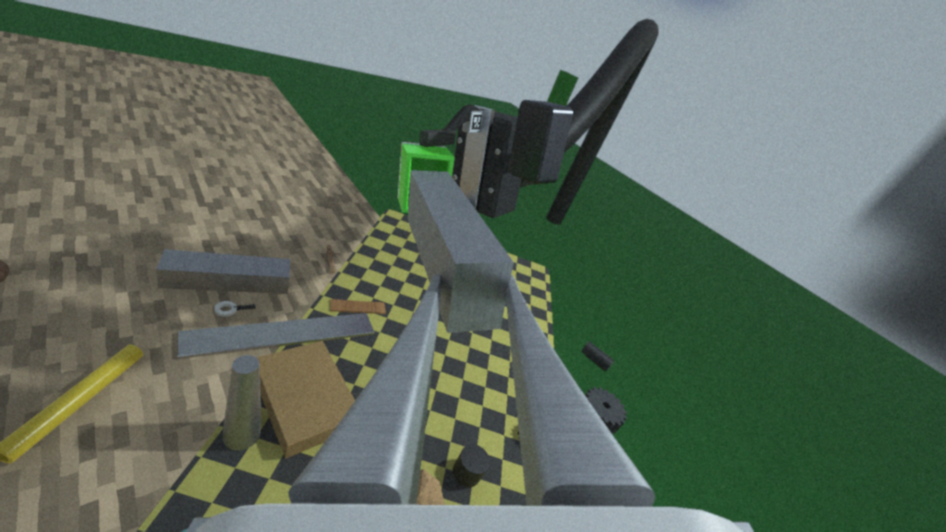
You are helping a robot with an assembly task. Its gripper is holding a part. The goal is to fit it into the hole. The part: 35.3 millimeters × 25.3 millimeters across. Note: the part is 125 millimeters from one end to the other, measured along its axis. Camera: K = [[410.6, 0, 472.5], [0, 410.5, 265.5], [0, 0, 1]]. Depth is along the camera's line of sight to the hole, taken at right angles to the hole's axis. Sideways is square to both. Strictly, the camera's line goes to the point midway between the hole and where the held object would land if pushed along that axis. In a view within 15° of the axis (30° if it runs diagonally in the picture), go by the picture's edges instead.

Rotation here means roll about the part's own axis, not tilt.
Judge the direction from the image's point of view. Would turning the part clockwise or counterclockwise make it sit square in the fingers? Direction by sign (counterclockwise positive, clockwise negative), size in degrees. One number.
7

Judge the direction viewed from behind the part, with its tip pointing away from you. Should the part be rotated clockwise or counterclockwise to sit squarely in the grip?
Counterclockwise
